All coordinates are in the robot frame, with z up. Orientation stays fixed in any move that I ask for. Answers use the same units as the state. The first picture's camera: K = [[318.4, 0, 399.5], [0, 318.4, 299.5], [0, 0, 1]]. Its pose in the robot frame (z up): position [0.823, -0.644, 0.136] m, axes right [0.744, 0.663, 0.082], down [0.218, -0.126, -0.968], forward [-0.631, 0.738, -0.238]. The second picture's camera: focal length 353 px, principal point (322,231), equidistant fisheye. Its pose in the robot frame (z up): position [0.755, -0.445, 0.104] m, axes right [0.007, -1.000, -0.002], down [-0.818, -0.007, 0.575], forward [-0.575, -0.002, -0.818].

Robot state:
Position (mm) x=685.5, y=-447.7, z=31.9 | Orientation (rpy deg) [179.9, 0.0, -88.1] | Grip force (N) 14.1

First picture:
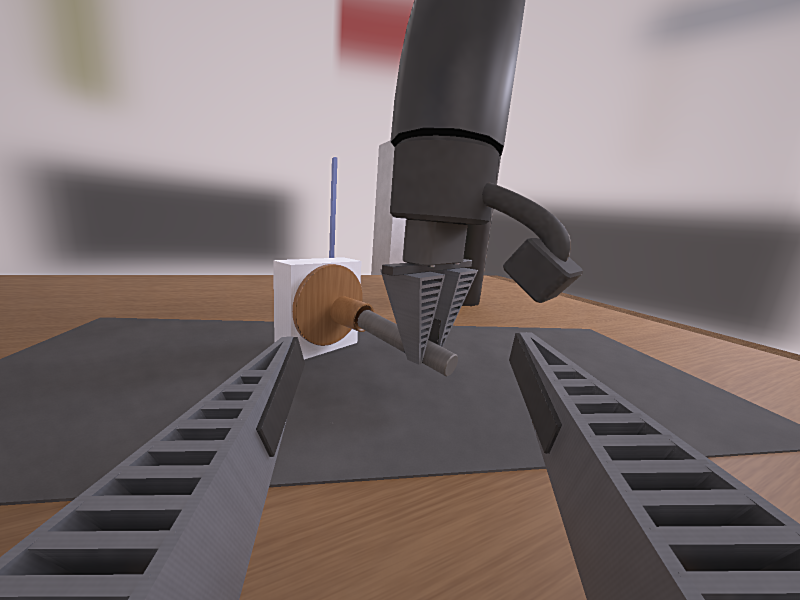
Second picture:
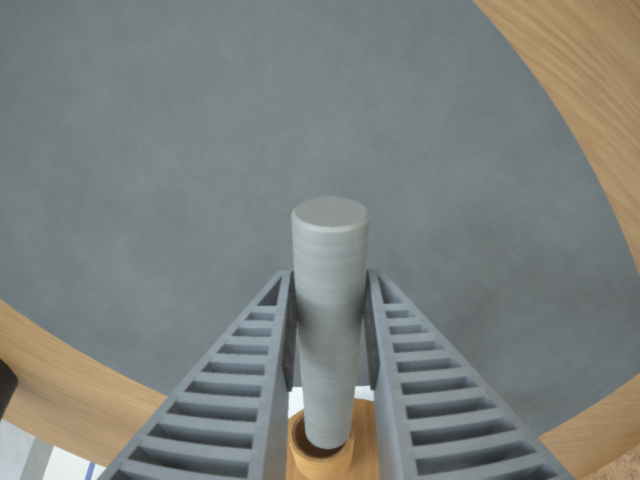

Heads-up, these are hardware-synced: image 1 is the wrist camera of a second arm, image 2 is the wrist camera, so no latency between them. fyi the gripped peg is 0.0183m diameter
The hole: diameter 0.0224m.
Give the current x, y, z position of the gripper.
x=685.5, y=-447.7, z=31.9
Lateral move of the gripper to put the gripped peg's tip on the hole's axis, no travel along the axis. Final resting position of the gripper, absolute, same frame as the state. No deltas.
x=685.4, y=-444.9, z=31.4
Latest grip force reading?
14.1 N
